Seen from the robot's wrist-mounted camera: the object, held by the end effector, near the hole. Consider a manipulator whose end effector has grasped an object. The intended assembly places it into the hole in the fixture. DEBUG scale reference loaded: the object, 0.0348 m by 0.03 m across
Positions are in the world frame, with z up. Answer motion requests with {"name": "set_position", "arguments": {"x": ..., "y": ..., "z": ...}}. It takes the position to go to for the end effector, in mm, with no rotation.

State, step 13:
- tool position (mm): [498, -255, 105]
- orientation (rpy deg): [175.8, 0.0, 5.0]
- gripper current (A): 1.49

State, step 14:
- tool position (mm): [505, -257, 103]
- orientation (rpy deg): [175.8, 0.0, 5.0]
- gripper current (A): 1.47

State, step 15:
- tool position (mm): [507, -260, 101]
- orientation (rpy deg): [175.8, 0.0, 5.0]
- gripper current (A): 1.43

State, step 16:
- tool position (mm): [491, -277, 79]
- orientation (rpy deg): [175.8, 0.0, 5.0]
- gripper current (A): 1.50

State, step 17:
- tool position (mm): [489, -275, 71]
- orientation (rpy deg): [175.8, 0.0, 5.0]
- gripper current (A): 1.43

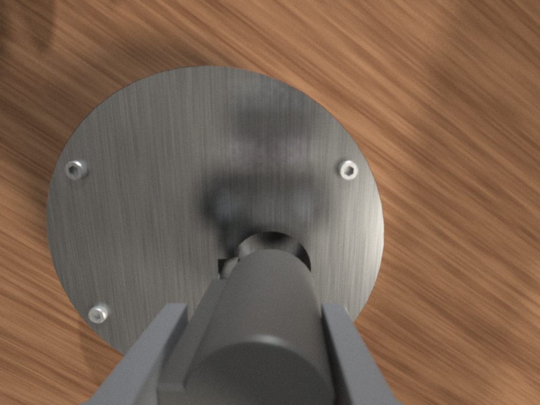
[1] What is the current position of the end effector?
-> [489, -275, 71]
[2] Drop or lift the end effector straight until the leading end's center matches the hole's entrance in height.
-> {"name": "set_position", "arguments": {"x": 489, "y": -275, "z": 57}}
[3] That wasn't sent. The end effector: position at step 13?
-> [498, -255, 105]
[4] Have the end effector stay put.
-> {"name": "set_position", "arguments": {"x": 489, "y": -275, "z": 71}}
